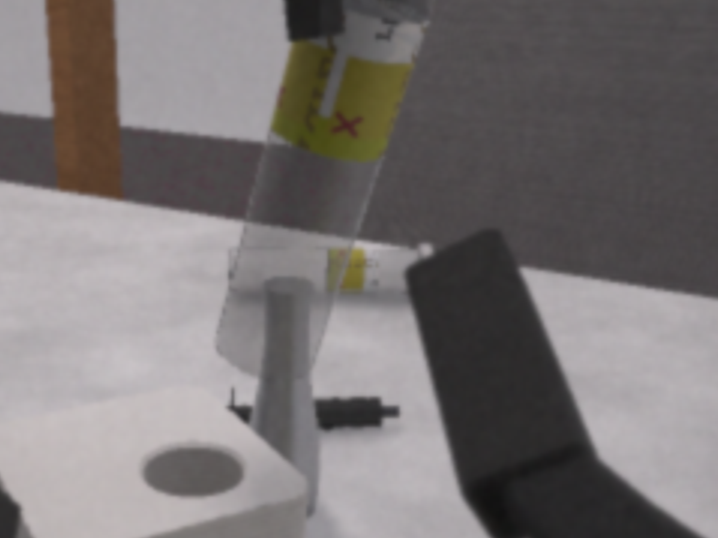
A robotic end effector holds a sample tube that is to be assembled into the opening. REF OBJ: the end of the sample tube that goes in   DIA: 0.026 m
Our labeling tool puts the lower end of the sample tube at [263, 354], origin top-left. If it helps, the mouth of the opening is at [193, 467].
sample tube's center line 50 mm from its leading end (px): [317, 171]
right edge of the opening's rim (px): [243, 468]
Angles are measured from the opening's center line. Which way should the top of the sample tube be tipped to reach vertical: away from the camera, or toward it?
away
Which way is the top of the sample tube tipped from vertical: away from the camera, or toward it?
toward
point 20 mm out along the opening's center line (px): [192, 400]
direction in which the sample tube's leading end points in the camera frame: [-0.20, 0.82, 0.54]
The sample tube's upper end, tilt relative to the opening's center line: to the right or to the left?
right
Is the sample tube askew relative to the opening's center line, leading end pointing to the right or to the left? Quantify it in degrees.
left, 13°
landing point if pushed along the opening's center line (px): [260, 464]
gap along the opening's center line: 32.2 mm
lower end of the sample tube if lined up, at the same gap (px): [192, 357]
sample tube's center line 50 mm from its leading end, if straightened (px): [268, 157]
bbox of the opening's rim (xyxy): [142, 443, 243, 494]
